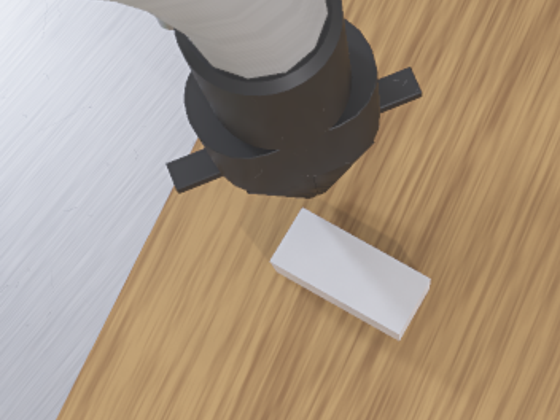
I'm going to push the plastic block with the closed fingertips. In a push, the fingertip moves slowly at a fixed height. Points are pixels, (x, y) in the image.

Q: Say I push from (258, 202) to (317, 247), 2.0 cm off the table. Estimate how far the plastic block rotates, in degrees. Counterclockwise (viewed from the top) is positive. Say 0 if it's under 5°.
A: 0
